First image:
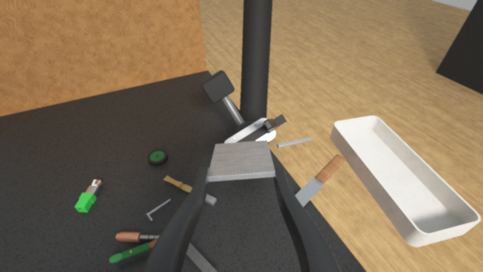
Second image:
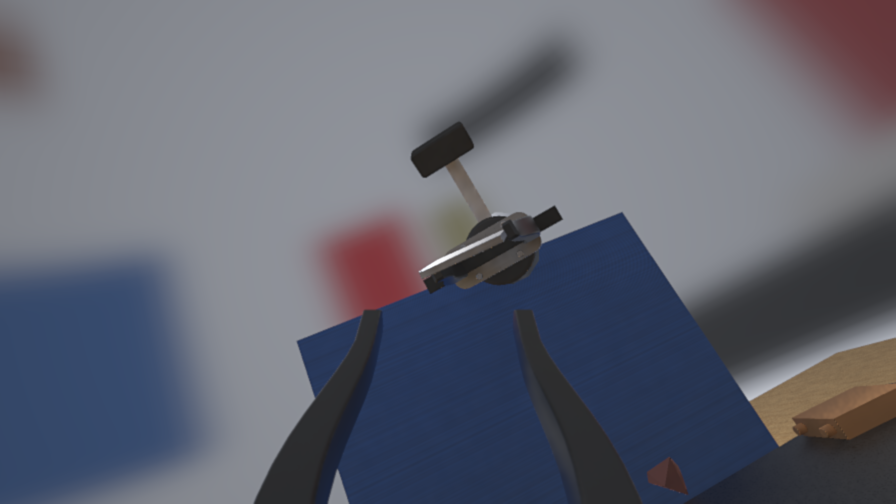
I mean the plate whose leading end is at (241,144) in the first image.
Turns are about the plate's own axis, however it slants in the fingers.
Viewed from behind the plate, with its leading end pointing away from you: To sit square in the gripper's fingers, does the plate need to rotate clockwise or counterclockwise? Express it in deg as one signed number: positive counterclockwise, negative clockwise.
-5
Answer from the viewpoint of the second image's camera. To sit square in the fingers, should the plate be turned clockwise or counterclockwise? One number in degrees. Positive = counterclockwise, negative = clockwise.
+5
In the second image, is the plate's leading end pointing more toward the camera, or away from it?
Toward
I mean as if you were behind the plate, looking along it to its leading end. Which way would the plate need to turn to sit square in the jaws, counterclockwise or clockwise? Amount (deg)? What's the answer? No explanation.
Clockwise, 5 deg
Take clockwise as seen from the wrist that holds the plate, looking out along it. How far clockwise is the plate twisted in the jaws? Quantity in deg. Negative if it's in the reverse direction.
-5
